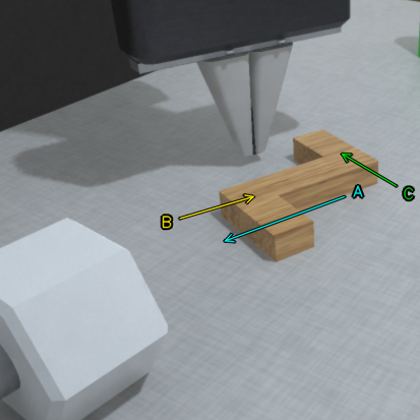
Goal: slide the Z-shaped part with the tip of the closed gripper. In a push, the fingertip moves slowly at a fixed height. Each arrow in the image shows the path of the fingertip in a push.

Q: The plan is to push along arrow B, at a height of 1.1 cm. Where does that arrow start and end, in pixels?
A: From [179, 218] to [253, 196]

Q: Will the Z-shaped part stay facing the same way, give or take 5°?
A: Yes.
